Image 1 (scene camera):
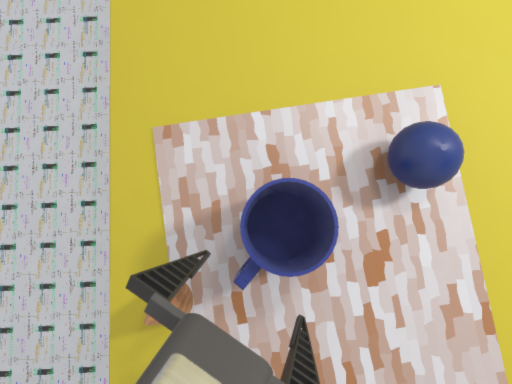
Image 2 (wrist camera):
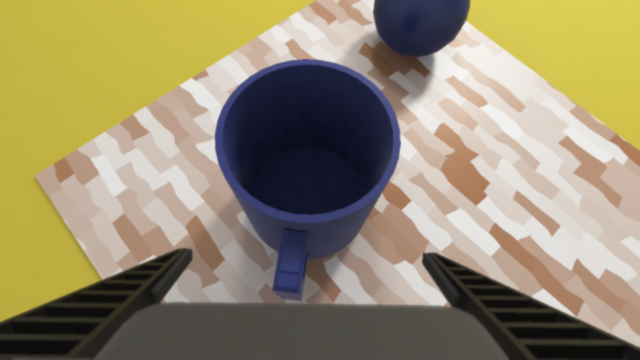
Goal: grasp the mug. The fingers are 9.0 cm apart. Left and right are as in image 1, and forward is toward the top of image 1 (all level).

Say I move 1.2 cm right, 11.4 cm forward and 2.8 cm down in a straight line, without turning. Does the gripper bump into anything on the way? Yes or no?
Yes
